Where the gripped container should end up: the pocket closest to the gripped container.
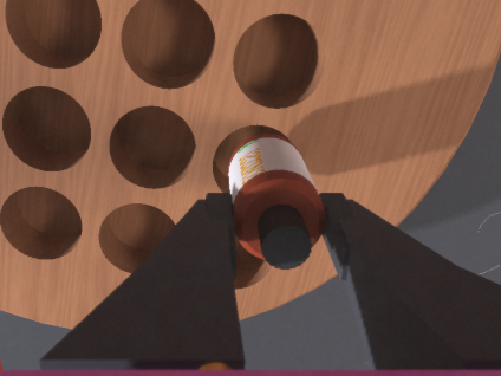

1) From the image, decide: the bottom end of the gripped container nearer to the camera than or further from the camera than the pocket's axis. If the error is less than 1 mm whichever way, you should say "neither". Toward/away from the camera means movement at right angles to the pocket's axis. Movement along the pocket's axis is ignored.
nearer
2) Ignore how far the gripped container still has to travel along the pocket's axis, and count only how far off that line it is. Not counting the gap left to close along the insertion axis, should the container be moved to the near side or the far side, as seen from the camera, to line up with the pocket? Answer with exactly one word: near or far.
far
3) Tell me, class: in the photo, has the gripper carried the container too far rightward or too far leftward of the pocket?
It has carried it too far rightward.
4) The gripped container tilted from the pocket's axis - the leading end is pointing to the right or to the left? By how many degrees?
0 degrees
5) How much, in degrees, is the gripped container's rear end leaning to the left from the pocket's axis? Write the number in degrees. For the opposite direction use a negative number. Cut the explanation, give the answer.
0
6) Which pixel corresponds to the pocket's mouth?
(255, 166)
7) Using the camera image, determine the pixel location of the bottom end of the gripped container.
(264, 167)
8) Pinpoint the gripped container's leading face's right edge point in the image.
(294, 159)
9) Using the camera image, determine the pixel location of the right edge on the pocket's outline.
(297, 156)
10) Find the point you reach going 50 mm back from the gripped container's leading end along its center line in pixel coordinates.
(285, 241)
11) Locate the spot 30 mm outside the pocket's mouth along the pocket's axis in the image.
(263, 203)
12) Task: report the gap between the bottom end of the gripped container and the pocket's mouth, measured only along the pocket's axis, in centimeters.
0.9 cm
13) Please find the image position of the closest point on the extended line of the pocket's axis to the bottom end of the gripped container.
(257, 176)
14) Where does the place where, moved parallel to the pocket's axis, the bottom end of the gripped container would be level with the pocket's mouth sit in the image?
(262, 158)
